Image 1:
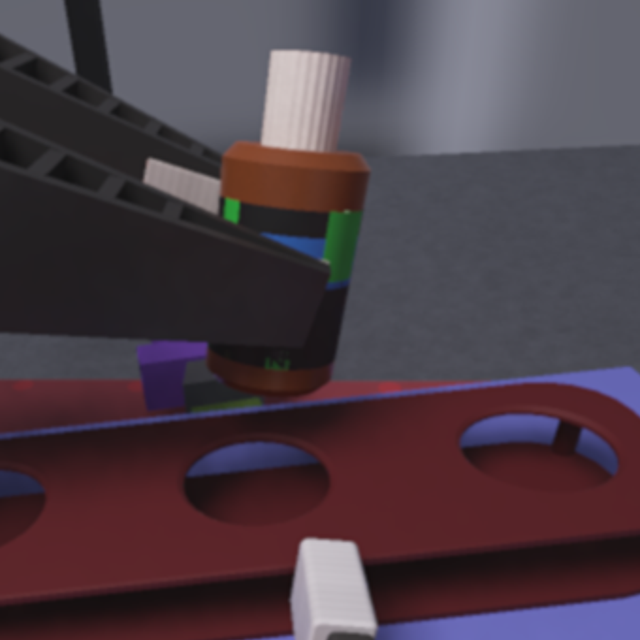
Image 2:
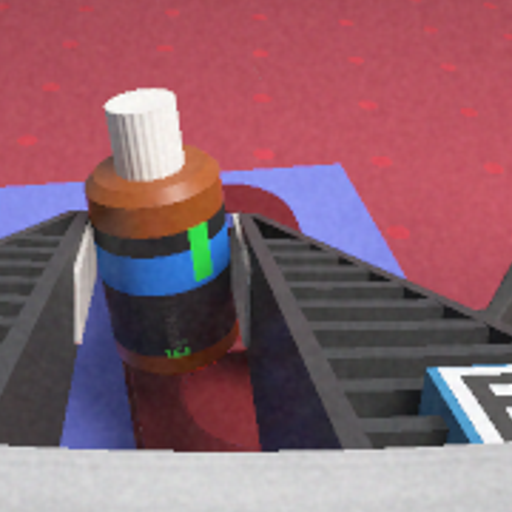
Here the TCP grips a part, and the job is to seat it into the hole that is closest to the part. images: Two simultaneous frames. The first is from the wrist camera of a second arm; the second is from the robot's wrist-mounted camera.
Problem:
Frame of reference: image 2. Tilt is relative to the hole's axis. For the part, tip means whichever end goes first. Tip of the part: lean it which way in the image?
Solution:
Left
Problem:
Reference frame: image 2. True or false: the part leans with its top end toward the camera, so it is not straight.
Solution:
False
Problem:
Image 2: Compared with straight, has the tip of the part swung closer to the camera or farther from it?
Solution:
closer
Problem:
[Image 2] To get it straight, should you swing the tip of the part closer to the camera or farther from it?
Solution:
farther
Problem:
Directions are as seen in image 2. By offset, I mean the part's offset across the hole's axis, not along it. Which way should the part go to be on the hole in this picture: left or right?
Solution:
right
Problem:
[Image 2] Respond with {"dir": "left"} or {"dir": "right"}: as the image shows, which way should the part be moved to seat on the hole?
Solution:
{"dir": "right"}
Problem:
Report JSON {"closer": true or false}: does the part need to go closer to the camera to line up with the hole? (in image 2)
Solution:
{"closer": true}
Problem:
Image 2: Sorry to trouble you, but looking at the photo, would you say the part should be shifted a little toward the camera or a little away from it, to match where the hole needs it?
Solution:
toward
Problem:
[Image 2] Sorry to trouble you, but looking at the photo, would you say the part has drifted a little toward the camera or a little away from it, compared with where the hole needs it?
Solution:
away
